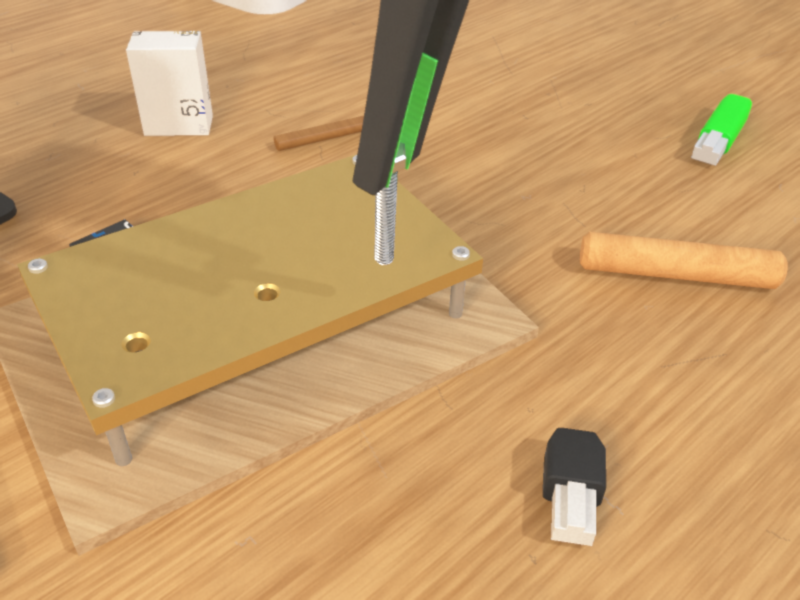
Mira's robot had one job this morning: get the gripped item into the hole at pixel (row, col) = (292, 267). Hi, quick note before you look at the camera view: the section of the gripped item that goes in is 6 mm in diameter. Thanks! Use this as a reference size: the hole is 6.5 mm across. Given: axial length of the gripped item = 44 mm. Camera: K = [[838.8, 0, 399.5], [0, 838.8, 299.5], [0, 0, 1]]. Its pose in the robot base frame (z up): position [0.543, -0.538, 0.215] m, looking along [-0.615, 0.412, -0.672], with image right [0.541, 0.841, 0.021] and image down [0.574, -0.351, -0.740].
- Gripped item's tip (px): [384, 258]
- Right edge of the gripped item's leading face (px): [393, 257]
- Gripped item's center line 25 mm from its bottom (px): [385, 199]
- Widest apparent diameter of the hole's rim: 20 px
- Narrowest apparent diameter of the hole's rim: 13 px
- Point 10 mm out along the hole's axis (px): [264, 268]
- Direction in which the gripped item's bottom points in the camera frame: [-0.03, 0.61, 0.79]
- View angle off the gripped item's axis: 40°
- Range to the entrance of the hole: 27.5 cm
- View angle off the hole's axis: 49°
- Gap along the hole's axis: 21.5 mm
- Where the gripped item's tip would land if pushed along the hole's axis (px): [383, 310]
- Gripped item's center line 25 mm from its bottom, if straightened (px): [384, 189]

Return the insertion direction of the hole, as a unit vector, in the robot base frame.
[0.00, 0.00, -1.00]

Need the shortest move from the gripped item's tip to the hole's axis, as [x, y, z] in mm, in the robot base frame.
[-27.0, -27.7, 0.0]

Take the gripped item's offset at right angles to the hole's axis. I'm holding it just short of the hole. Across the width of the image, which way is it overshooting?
To the right.

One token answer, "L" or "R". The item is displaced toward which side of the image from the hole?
R

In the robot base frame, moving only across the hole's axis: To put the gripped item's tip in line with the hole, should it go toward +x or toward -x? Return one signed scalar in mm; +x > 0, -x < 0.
-27.0

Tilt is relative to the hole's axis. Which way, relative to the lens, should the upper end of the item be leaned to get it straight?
Away from the lens

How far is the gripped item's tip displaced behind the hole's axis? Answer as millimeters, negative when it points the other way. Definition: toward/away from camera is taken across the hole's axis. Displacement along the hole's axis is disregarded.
-11.6

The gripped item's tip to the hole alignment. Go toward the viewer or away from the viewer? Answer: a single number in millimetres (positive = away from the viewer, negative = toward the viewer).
11.6

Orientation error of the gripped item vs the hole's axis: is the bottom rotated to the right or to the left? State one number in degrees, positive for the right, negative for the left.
0

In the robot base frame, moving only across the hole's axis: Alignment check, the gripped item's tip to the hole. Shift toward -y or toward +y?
-y
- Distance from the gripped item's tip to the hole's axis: 38.7 mm
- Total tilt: 10°
